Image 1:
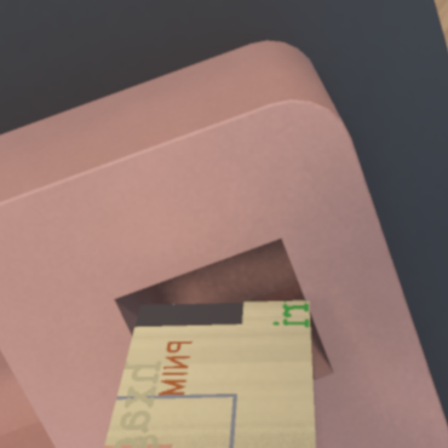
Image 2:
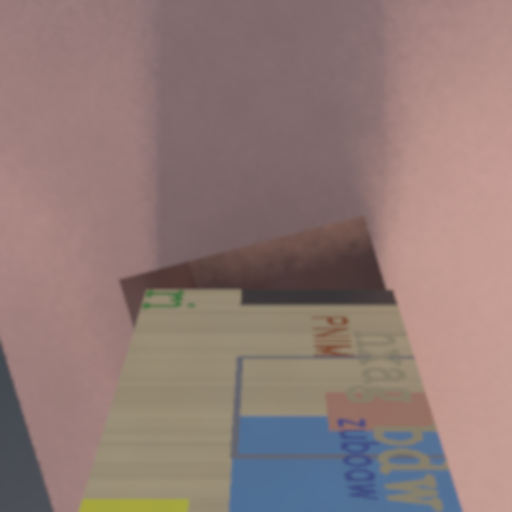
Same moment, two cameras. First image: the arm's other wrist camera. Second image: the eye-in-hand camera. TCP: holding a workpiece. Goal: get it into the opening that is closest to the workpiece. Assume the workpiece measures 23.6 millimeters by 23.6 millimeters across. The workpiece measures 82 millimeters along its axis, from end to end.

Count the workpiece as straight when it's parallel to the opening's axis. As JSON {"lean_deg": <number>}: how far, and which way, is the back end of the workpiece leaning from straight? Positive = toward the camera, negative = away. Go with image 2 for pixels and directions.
{"lean_deg": 3.9}

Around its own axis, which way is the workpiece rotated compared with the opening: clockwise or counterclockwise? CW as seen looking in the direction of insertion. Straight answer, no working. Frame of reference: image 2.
clockwise

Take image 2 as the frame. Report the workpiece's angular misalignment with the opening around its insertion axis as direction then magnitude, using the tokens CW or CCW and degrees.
CW 16.7

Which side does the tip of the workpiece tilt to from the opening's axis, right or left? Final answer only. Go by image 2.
left

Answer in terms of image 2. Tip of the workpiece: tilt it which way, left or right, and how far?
6.7° to the right

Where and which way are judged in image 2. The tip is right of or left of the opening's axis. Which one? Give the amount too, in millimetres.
0 mm

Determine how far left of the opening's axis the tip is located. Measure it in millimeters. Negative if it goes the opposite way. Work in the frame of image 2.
0

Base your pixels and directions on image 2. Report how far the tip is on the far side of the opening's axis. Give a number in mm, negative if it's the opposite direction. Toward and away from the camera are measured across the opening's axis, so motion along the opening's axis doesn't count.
0
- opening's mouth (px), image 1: (228, 337)
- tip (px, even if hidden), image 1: (229, 368)
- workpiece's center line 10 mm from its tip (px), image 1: (225, 418)
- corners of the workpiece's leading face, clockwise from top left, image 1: (145, 305), (305, 301), (308, 427), (158, 430)
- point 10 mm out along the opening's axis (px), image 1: (232, 379)
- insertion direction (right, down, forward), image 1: [-0.13, -0.33, 0.94]
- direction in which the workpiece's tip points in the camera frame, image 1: [0.01, -0.37, 0.93]
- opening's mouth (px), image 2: (277, 371)
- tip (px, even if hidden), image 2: (270, 408)
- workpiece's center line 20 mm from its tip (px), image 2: (270, 505)
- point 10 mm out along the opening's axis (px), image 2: (264, 412)
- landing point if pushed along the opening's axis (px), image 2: (280, 375)
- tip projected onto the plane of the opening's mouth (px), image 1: (225, 335)

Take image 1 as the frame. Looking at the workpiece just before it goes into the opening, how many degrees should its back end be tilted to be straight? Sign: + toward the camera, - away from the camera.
+1.5°

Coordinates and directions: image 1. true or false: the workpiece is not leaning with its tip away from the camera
true
